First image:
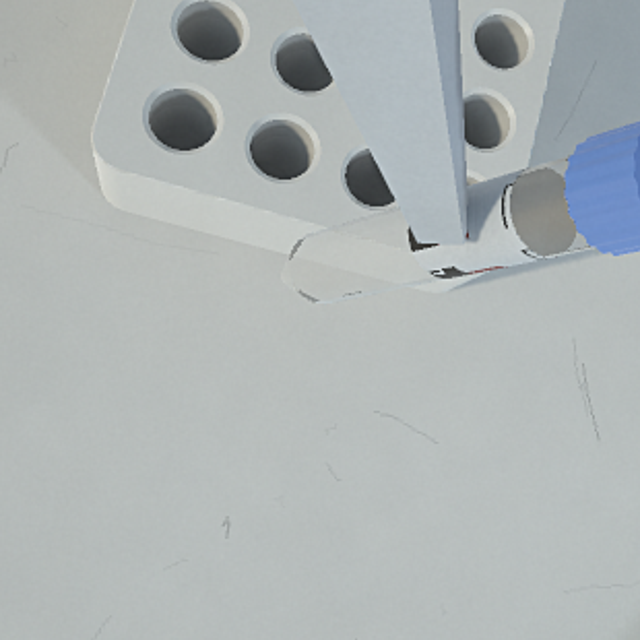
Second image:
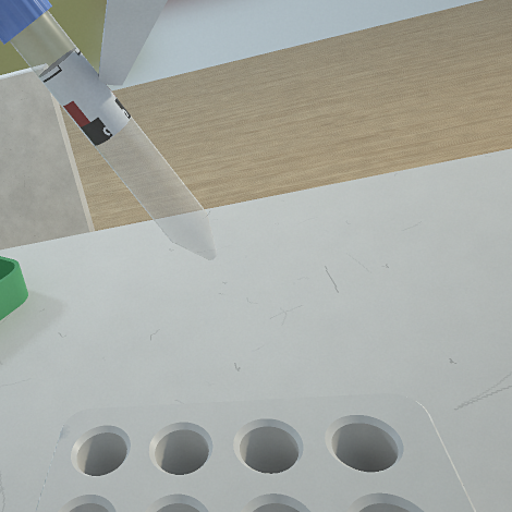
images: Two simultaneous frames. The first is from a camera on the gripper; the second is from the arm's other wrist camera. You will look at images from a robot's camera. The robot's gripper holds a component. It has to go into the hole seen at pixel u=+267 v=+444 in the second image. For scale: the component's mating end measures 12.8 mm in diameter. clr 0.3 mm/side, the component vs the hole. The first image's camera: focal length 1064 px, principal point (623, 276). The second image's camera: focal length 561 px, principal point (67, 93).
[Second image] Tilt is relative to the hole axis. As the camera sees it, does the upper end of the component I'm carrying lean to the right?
No
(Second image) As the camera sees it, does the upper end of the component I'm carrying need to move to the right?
Yes
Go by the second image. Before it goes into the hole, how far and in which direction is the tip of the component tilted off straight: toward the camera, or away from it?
4° away from the camera
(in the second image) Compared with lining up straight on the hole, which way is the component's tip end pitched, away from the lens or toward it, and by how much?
Away from the lens, 4°
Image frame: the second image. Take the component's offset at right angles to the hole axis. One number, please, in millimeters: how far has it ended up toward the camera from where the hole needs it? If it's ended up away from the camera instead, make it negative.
-32 mm
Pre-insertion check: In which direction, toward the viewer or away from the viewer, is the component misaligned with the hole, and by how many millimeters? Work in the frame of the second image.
Away from the viewer, 32 mm
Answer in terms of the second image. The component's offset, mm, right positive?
-2 mm
